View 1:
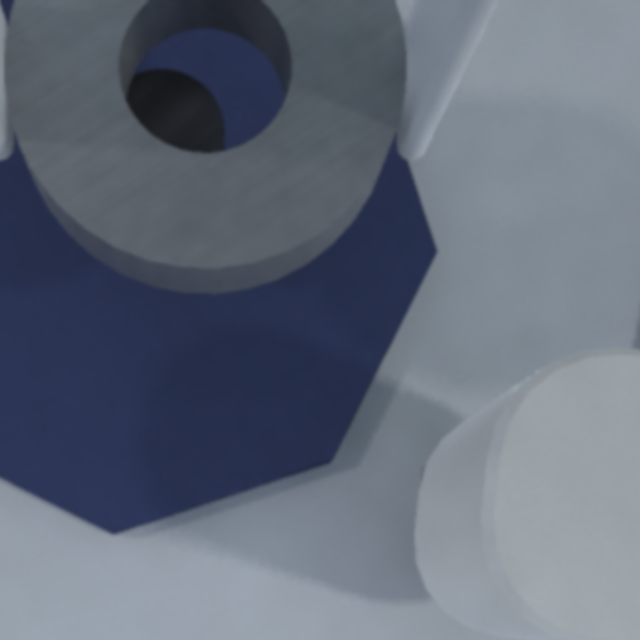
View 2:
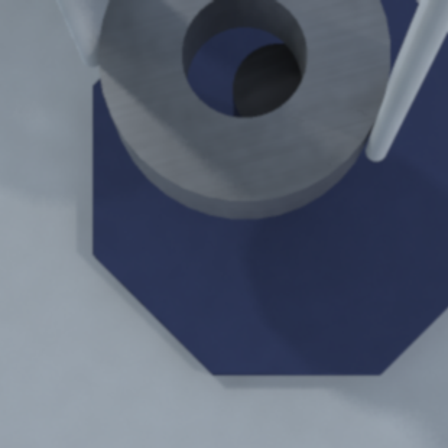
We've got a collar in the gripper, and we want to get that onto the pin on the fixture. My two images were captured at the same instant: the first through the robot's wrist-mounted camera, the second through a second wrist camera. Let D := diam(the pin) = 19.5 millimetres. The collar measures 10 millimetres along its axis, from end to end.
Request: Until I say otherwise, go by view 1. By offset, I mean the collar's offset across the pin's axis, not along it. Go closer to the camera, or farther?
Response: Closer.
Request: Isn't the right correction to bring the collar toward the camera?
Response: Yes
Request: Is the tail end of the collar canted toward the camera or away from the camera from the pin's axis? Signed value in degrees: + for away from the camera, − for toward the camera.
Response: 0
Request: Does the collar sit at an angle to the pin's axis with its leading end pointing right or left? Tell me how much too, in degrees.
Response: 0°
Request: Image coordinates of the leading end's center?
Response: (205, 108)
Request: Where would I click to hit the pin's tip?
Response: (161, 132)
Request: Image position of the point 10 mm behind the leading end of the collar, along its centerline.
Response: (205, 68)
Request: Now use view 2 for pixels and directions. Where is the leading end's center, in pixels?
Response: (244, 85)
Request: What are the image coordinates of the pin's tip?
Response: (278, 89)
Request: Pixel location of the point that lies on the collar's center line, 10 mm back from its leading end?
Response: (244, 56)
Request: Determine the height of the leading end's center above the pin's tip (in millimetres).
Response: 1.9 mm
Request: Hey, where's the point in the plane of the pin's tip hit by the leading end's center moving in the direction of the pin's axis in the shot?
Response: (244, 90)
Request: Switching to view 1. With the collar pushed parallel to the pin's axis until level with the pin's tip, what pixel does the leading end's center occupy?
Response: (205, 115)
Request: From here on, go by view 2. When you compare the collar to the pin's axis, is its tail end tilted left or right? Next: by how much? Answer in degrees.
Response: 0°
